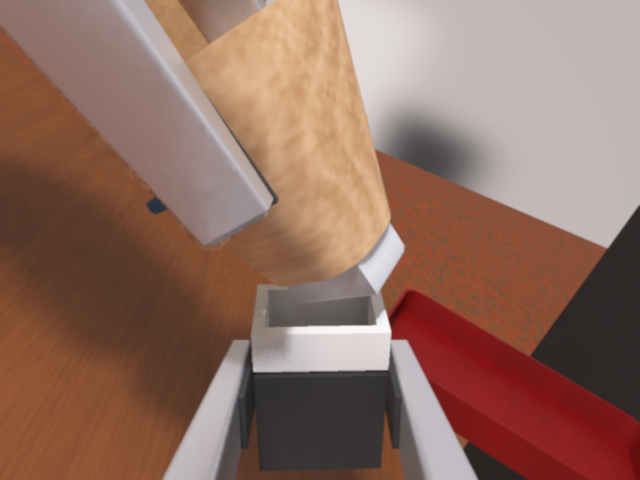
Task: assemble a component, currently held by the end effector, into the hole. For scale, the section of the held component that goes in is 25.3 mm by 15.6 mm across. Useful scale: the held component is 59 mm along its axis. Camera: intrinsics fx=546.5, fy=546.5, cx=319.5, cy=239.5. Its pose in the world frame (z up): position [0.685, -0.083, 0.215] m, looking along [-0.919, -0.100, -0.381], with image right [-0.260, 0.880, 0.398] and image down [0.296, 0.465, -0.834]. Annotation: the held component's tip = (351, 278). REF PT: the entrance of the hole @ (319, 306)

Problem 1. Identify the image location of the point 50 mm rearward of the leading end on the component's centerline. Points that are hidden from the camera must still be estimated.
(228, 98)
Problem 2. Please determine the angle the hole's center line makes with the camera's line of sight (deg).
57 deg
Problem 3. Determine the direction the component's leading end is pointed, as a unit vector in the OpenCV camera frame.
[0.53, 0.77, 0.34]
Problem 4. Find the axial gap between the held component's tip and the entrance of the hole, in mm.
8.0 mm
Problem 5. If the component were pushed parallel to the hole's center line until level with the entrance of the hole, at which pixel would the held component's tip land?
(350, 306)
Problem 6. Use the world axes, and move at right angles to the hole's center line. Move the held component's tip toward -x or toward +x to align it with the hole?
+x
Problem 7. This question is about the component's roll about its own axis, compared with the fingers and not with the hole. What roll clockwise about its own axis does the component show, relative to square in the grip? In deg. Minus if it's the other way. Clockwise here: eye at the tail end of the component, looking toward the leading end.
27
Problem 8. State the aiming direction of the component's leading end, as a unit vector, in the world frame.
[-0.23, 0.79, -0.56]
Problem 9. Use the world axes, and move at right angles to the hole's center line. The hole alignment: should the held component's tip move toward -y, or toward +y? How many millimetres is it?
-y, 6.6 mm
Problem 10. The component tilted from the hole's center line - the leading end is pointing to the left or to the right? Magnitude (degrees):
Right, 32 deg
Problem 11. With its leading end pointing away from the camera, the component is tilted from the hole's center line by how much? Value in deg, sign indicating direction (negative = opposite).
-1
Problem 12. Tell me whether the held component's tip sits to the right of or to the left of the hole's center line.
Right
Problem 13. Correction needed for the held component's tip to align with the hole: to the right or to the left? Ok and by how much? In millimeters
Left, 7.6 mm
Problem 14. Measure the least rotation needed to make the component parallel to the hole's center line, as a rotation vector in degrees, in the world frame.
[-31, -8, 1]
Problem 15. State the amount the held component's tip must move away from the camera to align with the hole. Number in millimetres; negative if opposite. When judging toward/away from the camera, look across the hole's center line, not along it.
-0.5
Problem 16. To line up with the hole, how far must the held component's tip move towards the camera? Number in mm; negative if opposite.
0.5
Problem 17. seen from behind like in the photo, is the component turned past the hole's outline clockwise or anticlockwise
clockwise
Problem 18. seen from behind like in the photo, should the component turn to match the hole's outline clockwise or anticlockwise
anticlockwise
